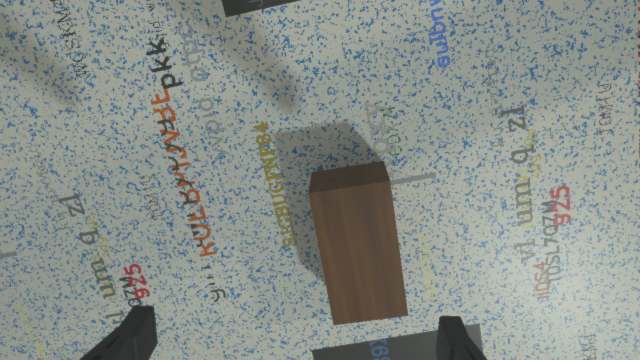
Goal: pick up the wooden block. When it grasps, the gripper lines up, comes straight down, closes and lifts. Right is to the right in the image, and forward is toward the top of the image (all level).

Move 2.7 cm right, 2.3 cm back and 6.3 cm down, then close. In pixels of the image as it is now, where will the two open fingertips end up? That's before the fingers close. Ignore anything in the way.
(264, 287) and (464, 293)

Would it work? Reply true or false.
false

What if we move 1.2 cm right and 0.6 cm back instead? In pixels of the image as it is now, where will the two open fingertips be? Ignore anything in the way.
(192, 339) and (470, 349)

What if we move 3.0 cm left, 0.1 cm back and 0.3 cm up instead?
(62, 331) and (345, 340)
